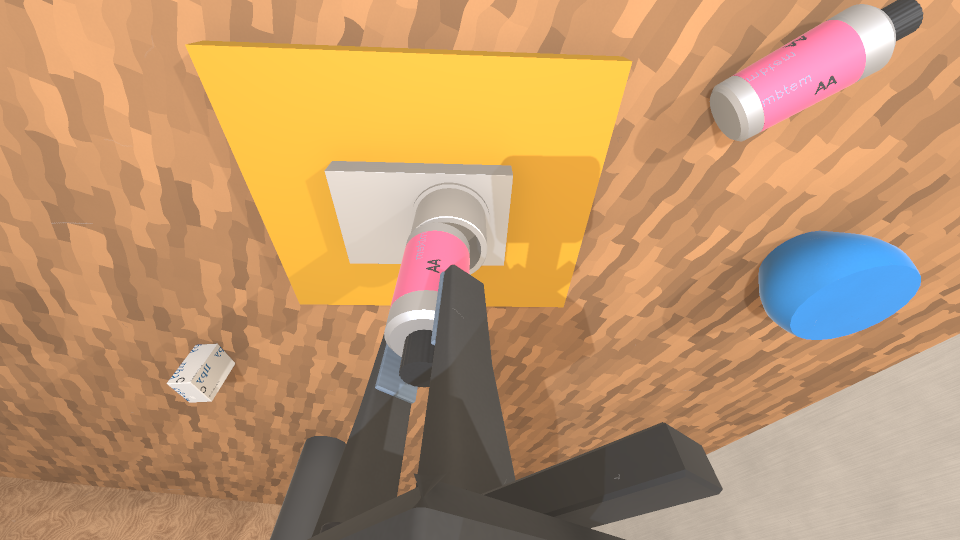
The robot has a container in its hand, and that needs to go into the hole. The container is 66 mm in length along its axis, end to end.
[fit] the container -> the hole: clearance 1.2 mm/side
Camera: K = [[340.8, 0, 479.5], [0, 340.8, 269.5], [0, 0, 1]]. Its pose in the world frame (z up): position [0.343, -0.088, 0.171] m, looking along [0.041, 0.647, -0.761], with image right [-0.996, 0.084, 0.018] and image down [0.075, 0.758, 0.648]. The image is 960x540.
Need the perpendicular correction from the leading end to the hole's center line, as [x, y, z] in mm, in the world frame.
[-3.8, 3.6, 0.0]
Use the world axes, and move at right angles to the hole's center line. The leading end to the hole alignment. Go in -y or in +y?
+y
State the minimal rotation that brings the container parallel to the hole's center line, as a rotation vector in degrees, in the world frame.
[0, 0, 0]
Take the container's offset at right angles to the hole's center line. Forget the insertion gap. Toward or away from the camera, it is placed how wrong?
Too much toward the camera
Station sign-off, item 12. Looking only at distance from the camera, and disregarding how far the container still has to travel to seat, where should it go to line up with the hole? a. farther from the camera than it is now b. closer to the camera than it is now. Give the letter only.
a
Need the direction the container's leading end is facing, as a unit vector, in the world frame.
[0.00, 0.00, -1.00]
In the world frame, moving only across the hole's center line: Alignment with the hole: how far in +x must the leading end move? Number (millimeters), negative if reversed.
-3.8
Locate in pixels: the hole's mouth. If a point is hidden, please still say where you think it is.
[448, 250]
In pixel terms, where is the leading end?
[438, 246]
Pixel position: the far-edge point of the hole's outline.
[445, 275]
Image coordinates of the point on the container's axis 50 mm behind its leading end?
[427, 334]
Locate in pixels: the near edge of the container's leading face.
[440, 224]
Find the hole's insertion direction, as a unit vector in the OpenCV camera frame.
[-0.02, -0.65, 0.76]
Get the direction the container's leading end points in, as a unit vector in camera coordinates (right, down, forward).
[-0.02, -0.65, 0.76]
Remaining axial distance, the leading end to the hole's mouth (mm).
1.3 mm
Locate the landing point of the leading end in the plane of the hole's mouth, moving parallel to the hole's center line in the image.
[438, 245]
